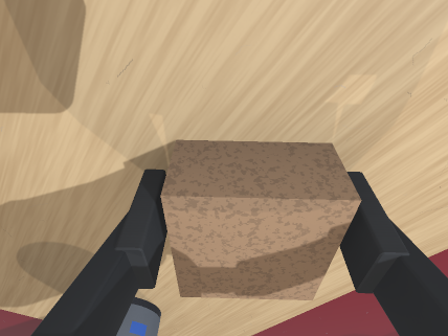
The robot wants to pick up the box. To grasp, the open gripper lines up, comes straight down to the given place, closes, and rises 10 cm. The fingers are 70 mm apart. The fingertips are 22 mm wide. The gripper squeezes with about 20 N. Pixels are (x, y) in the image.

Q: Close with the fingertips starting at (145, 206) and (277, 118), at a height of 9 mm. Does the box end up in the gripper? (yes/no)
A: no
